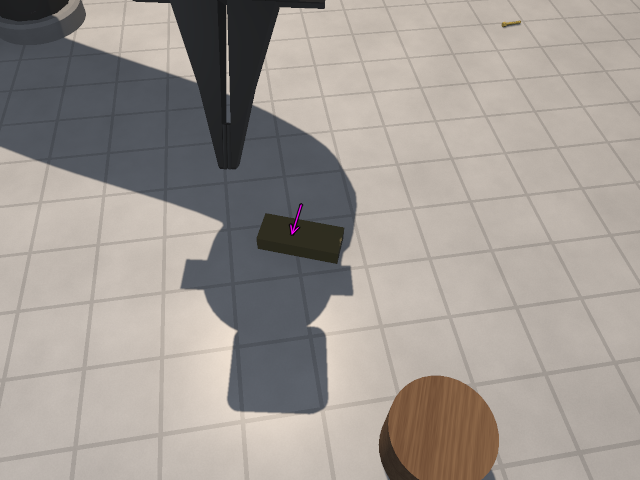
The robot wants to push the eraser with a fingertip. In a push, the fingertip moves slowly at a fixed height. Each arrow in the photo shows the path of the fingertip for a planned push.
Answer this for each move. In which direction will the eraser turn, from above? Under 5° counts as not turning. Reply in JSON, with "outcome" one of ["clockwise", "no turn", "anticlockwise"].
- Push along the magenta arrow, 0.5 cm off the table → {"outcome": "anticlockwise"}
